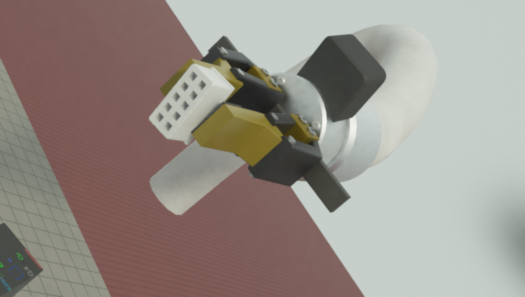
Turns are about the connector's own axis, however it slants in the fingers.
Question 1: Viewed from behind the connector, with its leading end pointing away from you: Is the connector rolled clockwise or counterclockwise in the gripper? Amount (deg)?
Clockwise, 8°
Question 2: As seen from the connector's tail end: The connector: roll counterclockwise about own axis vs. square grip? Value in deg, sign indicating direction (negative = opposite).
-8
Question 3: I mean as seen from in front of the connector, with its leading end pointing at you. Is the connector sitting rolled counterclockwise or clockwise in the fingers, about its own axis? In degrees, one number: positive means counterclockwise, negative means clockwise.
8
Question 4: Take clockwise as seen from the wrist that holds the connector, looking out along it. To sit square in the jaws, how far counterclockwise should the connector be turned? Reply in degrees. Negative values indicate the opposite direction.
8
